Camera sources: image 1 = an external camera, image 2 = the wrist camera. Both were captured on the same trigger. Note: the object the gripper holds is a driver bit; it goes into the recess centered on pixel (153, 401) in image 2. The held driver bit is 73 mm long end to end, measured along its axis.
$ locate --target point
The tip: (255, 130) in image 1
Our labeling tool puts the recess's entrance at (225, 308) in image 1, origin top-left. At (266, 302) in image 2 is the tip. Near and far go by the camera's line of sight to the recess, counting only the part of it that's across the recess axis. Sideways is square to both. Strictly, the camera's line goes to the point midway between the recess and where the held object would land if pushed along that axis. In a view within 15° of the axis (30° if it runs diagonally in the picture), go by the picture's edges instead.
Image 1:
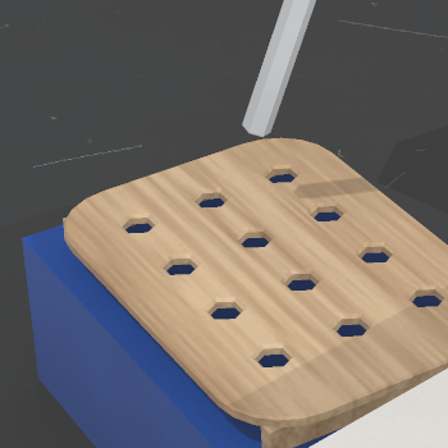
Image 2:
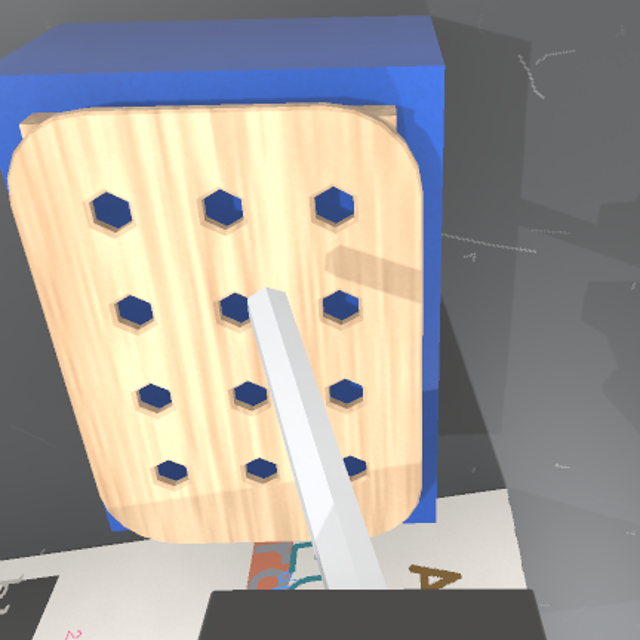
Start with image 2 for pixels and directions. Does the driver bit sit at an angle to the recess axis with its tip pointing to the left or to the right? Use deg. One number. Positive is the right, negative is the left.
-19.5

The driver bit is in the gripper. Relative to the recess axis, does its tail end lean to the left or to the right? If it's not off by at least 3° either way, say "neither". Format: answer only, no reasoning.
right

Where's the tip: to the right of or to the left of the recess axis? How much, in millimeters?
right, 10.5 mm

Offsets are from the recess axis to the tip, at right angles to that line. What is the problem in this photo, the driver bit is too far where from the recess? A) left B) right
B

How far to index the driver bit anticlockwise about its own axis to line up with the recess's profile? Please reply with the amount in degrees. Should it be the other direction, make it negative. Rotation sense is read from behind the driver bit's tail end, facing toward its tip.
1.9

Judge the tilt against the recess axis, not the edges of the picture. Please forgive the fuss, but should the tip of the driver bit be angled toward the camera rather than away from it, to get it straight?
No

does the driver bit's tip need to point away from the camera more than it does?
yes

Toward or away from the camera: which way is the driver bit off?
Toward the camera

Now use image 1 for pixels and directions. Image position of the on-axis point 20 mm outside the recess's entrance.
(218, 210)

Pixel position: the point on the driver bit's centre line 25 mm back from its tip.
(295, 14)

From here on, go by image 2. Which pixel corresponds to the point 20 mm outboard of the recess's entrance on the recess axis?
(116, 493)

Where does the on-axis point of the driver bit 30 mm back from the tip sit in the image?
(327, 497)

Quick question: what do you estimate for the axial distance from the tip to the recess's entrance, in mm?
15.0 mm

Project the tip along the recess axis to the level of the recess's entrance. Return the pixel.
(279, 246)

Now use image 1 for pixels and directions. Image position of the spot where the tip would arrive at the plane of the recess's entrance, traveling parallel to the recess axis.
(259, 198)
